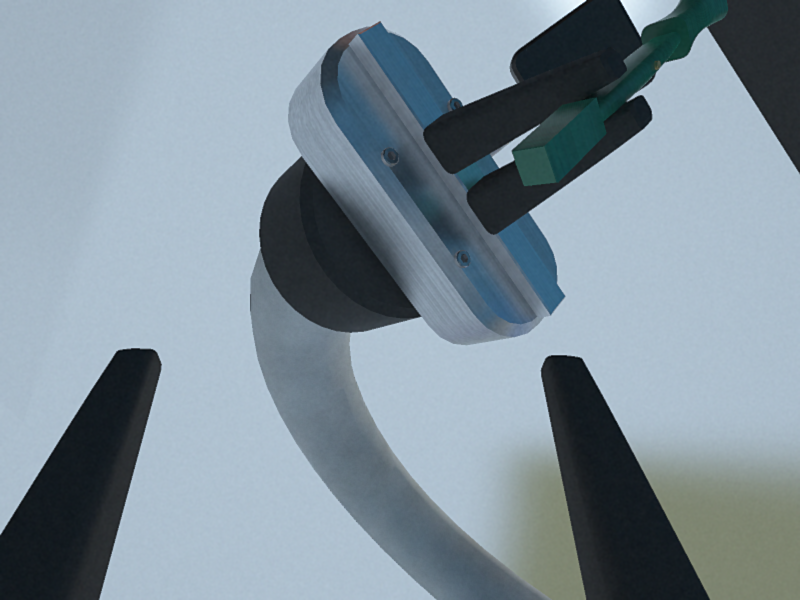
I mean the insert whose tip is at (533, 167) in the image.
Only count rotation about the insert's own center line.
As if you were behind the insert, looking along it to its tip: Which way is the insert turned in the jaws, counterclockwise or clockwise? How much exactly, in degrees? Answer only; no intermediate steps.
15.9° counterclockwise

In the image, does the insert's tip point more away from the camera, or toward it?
toward
